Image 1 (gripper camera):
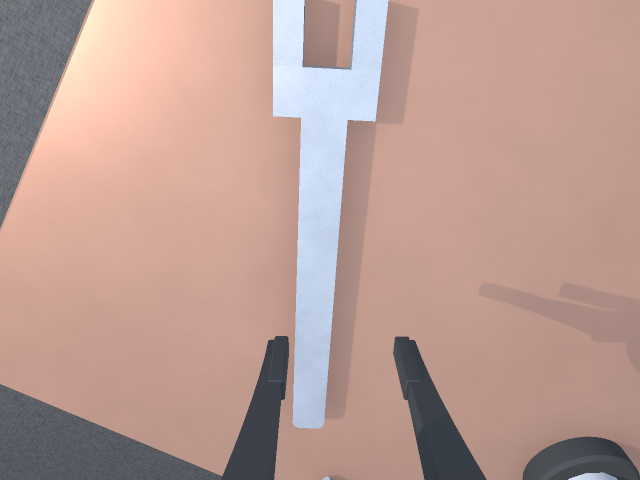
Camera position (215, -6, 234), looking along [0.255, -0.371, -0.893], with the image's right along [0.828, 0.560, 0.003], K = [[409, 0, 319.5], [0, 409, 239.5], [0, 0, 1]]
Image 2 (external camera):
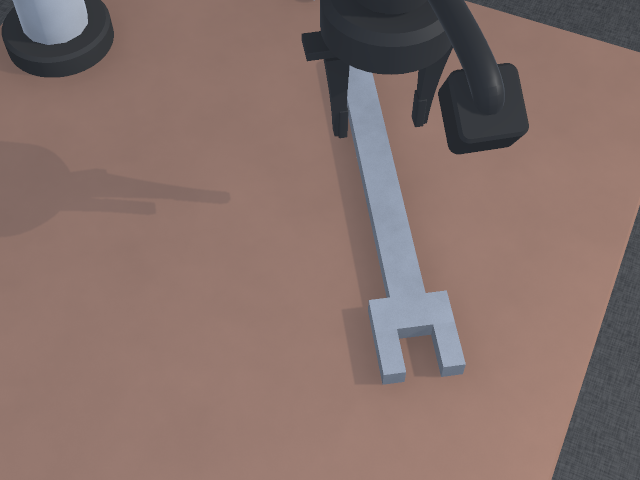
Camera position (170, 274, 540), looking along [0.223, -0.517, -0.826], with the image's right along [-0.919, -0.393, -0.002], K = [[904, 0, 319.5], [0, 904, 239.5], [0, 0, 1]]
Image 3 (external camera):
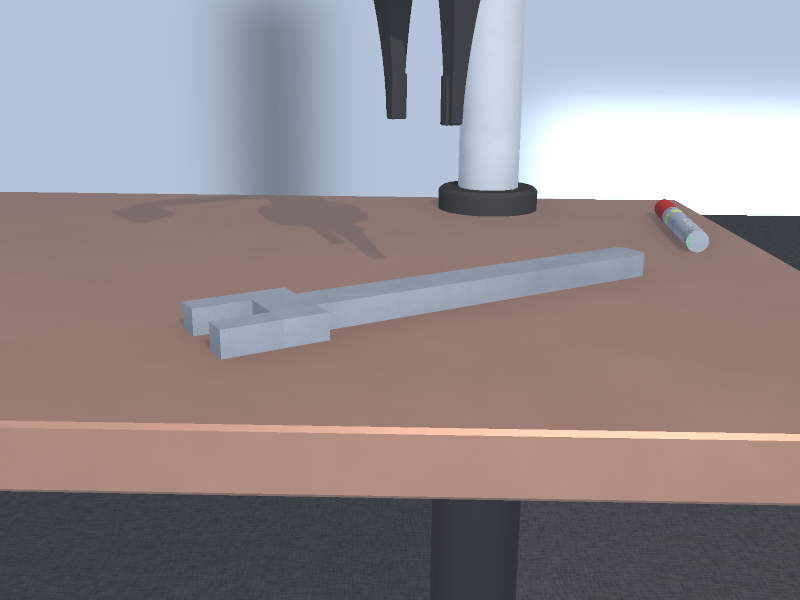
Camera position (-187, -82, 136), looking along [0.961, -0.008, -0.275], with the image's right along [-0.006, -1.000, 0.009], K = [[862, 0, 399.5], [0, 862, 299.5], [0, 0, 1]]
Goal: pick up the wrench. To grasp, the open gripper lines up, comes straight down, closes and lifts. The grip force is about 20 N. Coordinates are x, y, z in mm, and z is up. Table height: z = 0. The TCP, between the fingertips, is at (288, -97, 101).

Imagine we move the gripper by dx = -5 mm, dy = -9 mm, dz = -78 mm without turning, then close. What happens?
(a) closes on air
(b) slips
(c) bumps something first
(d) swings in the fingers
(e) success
a

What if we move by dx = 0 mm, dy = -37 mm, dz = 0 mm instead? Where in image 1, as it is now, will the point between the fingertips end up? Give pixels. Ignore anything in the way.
(293, 397)

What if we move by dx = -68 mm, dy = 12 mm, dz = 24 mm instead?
(190, 279)

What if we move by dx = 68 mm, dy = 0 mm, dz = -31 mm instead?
(443, 361)

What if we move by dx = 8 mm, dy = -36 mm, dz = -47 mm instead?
(310, 335)
